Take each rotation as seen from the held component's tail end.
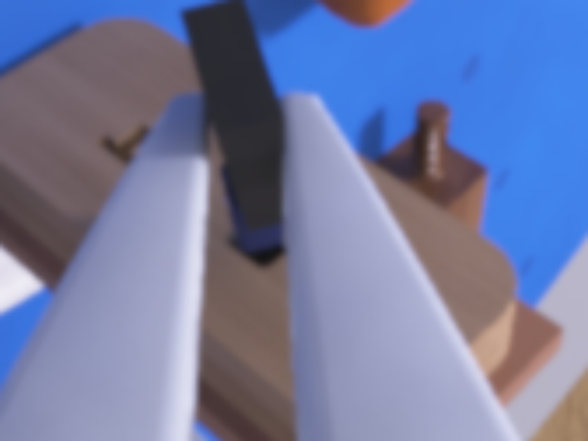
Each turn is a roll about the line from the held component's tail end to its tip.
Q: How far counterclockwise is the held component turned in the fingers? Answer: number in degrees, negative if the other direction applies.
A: +13
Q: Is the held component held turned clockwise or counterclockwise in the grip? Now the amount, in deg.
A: counterclockwise, 13°
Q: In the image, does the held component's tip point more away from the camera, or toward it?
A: away
